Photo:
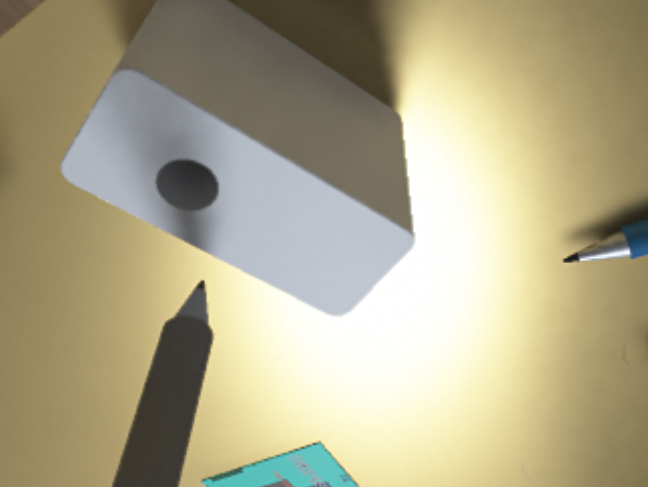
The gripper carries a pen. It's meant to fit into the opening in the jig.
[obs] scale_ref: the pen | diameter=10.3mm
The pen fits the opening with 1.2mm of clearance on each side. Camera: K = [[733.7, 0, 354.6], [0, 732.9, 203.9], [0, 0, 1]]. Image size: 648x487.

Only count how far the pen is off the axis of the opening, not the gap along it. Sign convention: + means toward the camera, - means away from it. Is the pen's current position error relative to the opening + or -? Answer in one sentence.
The error is -.
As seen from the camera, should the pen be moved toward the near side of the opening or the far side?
near
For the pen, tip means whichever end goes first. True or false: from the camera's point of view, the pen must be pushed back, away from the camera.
False
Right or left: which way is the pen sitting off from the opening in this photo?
right
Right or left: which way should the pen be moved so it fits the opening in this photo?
left
